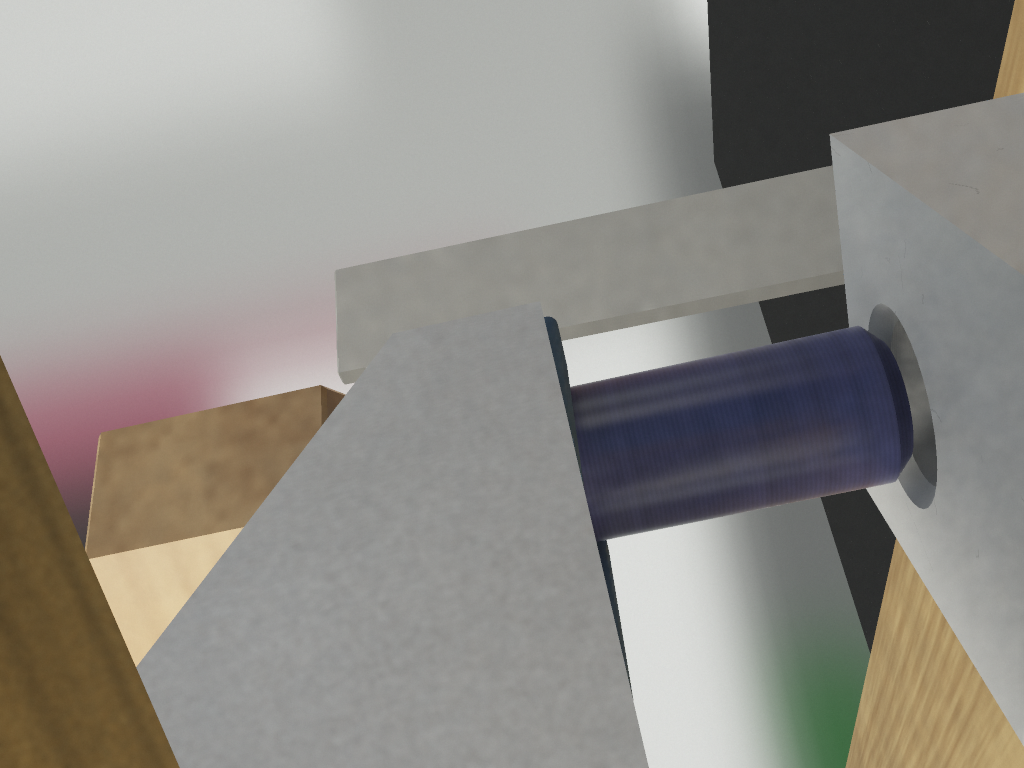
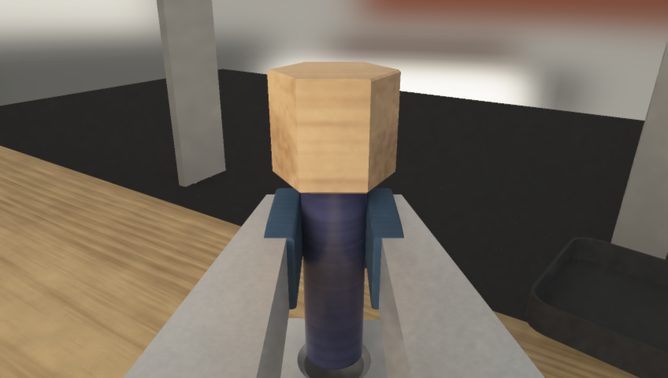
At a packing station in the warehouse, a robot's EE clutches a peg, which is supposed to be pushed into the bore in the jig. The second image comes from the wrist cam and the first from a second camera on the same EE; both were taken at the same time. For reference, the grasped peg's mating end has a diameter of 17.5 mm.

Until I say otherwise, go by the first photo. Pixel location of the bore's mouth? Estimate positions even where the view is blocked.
[899, 406]

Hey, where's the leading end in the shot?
[892, 400]

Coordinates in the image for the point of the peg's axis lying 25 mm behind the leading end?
[665, 446]

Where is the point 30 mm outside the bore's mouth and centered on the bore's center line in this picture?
[624, 458]

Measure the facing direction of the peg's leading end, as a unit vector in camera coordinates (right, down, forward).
[0.97, -0.21, -0.09]

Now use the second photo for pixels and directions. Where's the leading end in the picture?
[333, 353]

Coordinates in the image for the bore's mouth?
[334, 358]

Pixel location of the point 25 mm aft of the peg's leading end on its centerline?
[333, 285]

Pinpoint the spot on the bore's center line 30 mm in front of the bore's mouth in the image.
[335, 274]

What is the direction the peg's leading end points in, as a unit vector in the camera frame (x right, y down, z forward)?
[0.00, 0.92, 0.39]

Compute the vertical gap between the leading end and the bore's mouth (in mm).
0.2

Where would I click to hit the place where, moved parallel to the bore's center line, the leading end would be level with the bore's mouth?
[333, 354]

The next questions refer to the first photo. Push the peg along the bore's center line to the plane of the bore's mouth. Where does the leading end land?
[894, 399]

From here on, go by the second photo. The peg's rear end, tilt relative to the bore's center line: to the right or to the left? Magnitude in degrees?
1 deg left

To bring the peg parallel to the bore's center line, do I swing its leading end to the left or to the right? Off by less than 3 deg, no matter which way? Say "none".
none

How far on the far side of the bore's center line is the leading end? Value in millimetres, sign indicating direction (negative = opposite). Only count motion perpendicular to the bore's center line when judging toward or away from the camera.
1.8

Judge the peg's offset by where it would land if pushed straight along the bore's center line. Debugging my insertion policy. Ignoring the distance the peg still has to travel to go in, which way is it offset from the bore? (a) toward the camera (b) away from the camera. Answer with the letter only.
b
